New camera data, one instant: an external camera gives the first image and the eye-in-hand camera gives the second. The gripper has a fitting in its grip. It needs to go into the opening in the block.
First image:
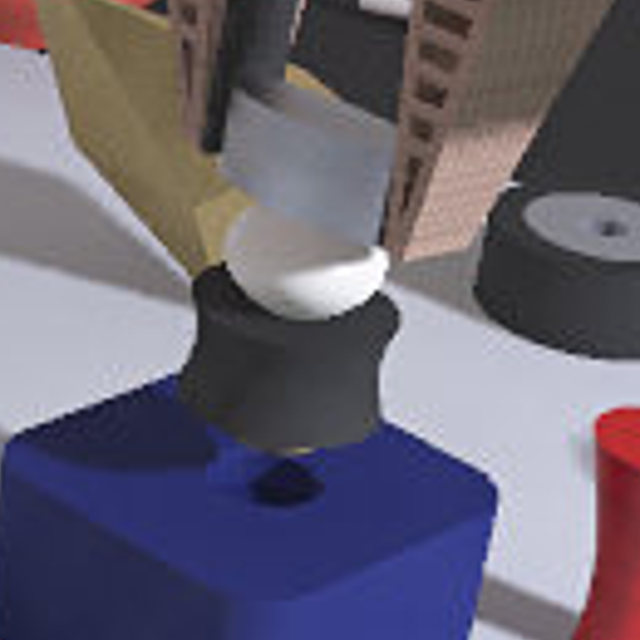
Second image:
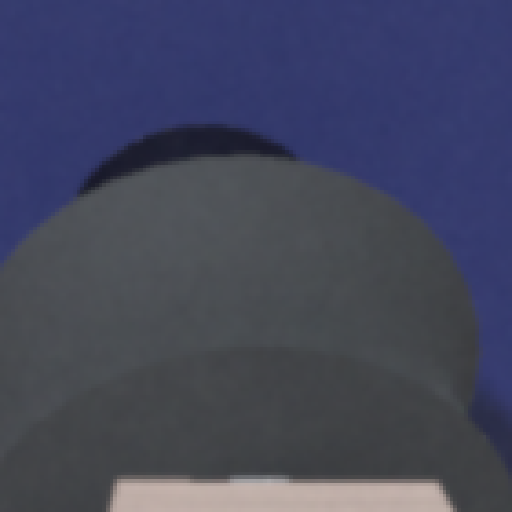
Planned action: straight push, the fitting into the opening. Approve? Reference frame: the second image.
Yes. It's lined up and straight, so push it straight in.
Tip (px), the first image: (272, 432)
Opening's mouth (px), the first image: (264, 477)
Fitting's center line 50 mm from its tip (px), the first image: (321, 160)
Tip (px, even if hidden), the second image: (214, 319)
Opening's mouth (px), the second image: (197, 243)
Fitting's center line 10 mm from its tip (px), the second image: (224, 416)
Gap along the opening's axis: 9 mm
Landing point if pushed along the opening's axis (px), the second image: (205, 237)
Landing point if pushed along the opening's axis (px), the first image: (264, 479)
